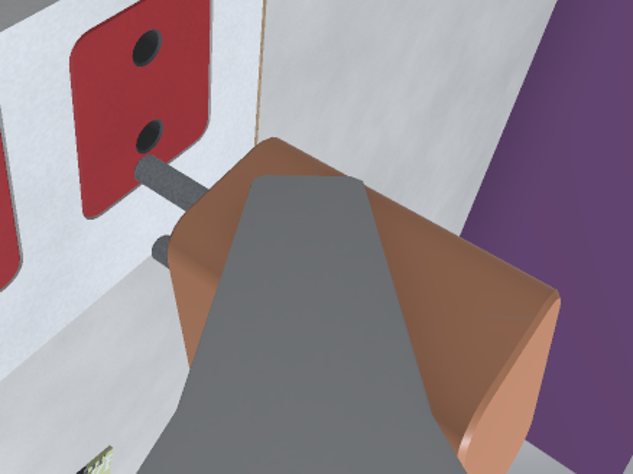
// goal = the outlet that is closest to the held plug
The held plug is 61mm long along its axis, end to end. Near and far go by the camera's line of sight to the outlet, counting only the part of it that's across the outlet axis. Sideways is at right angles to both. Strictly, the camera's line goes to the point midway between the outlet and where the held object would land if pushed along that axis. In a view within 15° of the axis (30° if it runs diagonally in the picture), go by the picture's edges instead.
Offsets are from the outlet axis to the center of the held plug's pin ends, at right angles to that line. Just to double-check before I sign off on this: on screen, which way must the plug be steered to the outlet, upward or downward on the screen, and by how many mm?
Upward, 14.7 mm
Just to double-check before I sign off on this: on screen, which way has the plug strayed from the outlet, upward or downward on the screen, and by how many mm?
Downward, 14.7 mm
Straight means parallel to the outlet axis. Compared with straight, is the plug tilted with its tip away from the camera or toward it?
It's tilted with its tip away from the camera.
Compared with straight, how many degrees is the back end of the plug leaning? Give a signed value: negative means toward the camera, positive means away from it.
-2°
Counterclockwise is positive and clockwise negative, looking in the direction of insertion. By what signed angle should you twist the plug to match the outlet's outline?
-7°
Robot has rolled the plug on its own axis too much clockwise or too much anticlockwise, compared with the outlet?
anticlockwise
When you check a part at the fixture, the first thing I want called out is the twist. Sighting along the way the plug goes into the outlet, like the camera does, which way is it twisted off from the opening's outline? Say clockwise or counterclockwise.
counterclockwise
